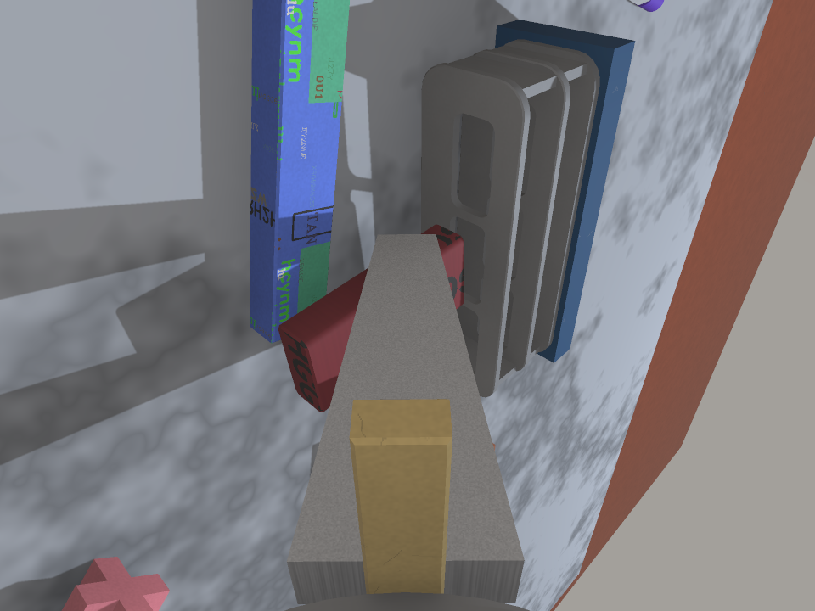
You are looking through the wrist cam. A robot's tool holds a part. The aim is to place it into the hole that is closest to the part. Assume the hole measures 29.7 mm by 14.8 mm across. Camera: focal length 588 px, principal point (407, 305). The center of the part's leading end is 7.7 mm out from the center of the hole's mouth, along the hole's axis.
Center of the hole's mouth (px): (465, 261)
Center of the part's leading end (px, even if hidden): (450, 264)
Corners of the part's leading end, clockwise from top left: (435, 223), (463, 236), (464, 303), (438, 289)
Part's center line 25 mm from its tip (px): (393, 305)
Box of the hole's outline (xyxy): [447, 213, 487, 307]
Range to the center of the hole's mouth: 19.2 cm
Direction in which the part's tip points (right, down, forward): [0.70, -0.51, 0.51]
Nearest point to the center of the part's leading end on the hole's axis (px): (450, 271)
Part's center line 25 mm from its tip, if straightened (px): (393, 299)
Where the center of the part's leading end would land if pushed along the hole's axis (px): (466, 255)
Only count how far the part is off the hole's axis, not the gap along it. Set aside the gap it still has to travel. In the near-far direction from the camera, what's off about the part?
It's too near the camera.
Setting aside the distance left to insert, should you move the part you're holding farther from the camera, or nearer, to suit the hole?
Farther
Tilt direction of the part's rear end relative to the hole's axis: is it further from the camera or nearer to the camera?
Further
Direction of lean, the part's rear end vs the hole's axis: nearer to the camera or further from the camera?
Further
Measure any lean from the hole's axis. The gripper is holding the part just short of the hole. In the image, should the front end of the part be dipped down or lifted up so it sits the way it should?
down
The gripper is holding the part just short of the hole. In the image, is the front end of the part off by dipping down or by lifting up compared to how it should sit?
up
